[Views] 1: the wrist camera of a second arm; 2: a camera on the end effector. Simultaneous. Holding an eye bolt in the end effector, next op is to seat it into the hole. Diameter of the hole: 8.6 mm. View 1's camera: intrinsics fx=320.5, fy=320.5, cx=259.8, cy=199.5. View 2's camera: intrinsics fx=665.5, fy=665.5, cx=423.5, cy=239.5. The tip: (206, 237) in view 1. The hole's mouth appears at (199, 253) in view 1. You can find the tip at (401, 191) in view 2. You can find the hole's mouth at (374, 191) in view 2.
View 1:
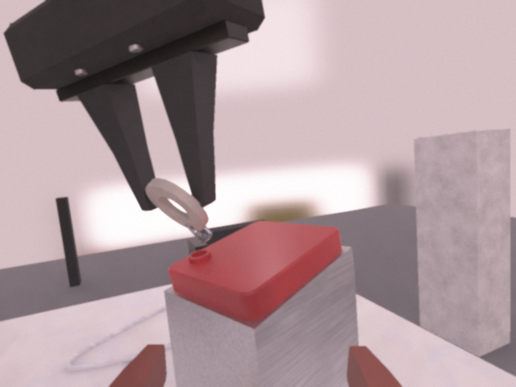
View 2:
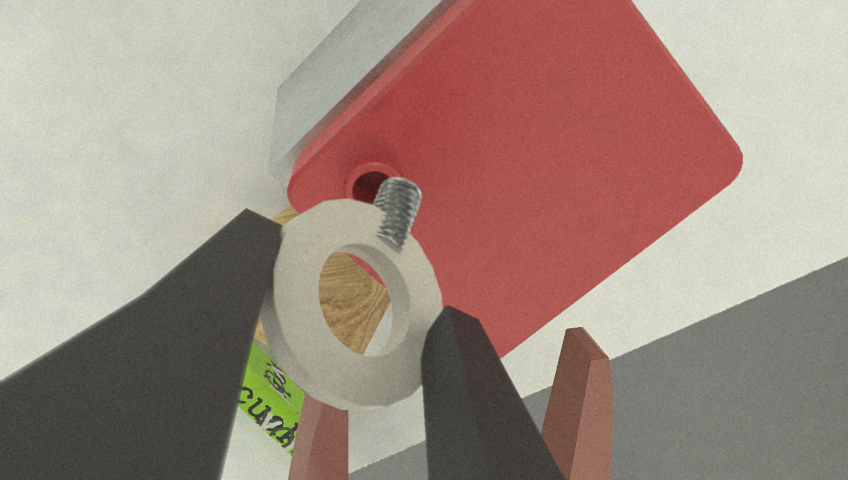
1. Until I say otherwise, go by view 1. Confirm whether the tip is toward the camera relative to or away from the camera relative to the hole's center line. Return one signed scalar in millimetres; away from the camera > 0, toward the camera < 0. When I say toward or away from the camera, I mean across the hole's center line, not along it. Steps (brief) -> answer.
View 1: tip at (206, 237), hole at (199, 253)
View 2: tip at (401, 191), hole at (374, 191)
Let g be the gap along the axis, d the offset away from view 1's camera, and s the offset to the right in view 1
s ≈ 5.6 mm
In view 1 it looks 7.4 mm out along the axis: 0.94 g + 0.34 d - 0.01 s = 7.4
In view 2 it looks -0.1 mm out along the axis: 0.39 g - 0.9 d - 0.21 s = -0.1
Solving: g = 7.2 mm, d = 1.9 mm
=> +1.9
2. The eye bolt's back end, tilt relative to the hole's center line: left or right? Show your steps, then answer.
Tip at (206, 237)
30 mm back along its center line: (170, 198)
If it were straight, that would be at (191, 182)
The difference has a component of 24.3 px left
At about 2.09 px/mm, that's 24.3 / 2.09 = 11.6 mm
Its back end leans asin(11.6 / 30) = 23° that way, so its tip points right
=> Left
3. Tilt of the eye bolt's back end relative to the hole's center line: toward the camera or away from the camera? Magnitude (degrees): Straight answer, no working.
Toward, 20°
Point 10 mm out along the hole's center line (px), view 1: (194, 236)
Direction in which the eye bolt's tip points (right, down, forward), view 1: [0.46, 0.67, 0.58]
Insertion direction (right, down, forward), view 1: [0.20, 0.95, 0.23]
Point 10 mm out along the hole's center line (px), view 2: (374, 213)
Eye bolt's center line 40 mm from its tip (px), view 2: (324, 385)
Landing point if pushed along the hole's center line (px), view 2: (400, 176)
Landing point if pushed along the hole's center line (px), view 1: (209, 249)
